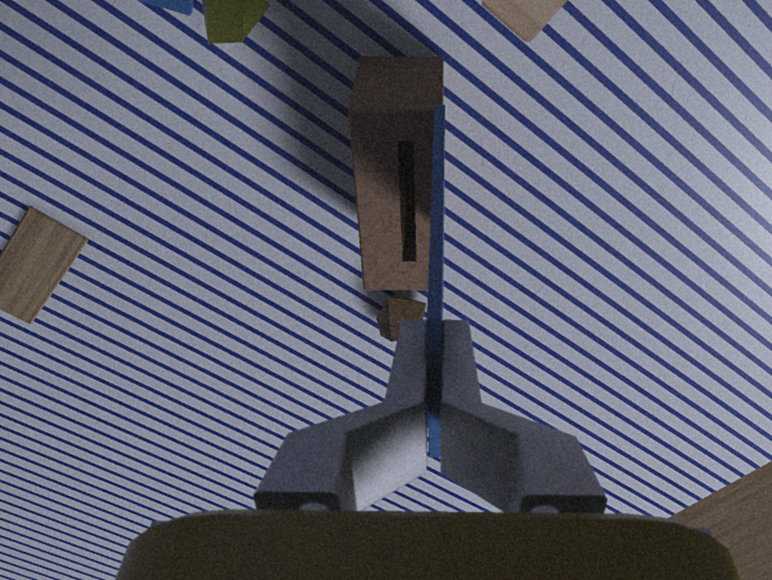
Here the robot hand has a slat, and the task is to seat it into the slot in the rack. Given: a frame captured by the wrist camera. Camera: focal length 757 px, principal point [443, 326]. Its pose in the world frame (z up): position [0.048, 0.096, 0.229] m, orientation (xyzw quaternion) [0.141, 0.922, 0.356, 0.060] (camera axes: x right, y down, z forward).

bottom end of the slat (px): [439, 171]
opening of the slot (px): [407, 205]
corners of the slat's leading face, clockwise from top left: [434, 104], [445, 104], [444, 230], [435, 229]
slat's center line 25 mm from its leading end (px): [438, 220]
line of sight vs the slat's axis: 30.8°
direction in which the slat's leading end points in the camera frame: [0.01, -0.67, 0.74]
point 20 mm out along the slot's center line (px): [404, 244]
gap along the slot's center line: 3 mm
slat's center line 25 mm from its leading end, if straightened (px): [438, 220]
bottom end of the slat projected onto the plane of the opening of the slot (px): [440, 166]

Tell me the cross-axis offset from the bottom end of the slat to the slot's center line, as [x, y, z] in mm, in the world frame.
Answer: [13.4, 9.8, 0.0]

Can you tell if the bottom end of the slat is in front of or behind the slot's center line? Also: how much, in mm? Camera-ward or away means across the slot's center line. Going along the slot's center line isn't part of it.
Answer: 14 mm in front

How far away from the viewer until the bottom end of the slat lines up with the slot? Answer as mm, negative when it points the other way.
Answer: 14

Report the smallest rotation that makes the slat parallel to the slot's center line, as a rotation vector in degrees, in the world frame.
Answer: [0, 0, 0]

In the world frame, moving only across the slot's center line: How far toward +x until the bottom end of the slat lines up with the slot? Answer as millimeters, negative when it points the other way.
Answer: 13

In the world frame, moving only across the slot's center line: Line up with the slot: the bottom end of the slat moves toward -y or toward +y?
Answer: +y

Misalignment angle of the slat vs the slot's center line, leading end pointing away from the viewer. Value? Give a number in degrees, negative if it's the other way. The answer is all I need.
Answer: 0.0
